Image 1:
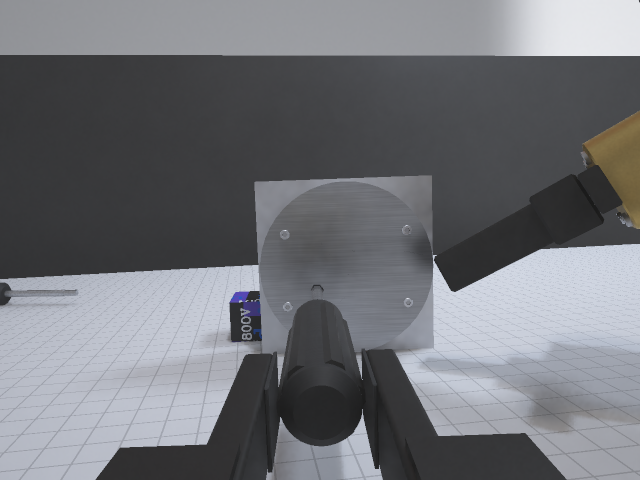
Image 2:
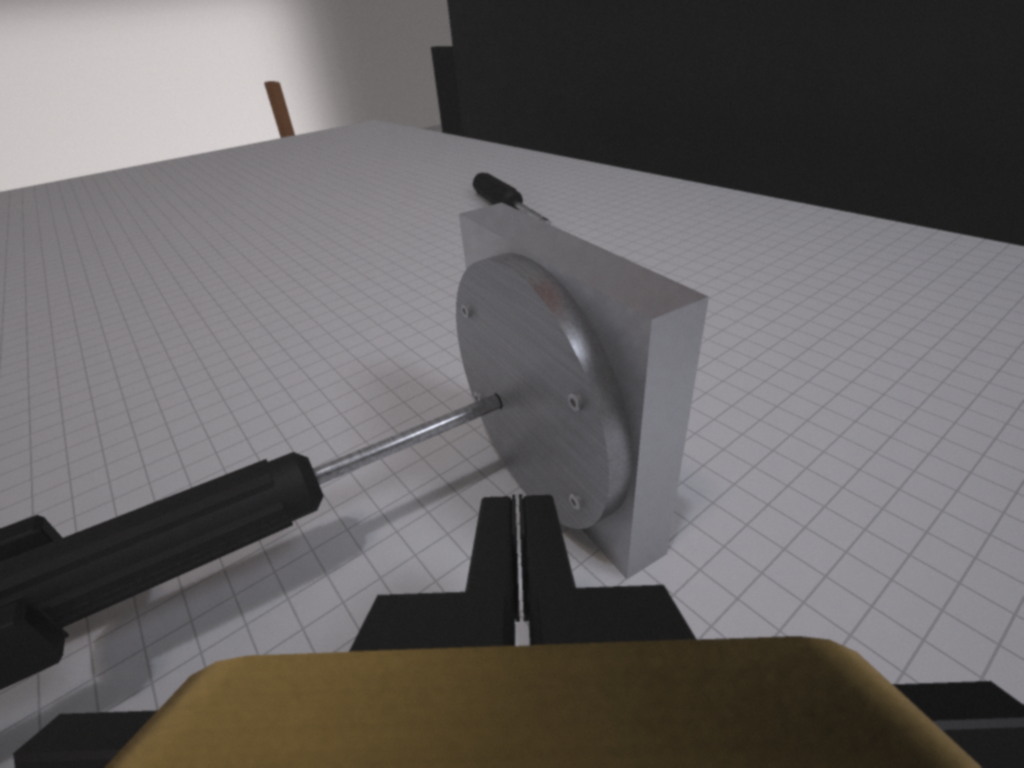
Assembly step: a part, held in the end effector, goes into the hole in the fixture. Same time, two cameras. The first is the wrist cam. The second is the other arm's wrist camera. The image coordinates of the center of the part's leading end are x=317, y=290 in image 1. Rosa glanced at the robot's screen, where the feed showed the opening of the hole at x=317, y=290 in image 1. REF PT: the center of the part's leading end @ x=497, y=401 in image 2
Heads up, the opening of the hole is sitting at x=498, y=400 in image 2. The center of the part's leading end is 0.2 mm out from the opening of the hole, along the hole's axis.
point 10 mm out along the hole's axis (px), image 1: x=317, y=294
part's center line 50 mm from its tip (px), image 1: x=317, y=316
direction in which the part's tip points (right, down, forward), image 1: [0.00, -0.10, 0.99]
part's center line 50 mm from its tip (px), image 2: x=345, y=464
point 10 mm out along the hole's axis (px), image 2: x=470, y=412
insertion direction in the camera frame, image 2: [0.86, -0.35, 0.38]
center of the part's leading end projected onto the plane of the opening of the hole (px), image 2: x=498, y=400
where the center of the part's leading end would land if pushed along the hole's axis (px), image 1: x=317, y=290
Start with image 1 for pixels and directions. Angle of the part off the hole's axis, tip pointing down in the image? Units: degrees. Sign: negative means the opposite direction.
0
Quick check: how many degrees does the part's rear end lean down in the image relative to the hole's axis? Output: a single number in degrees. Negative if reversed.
0
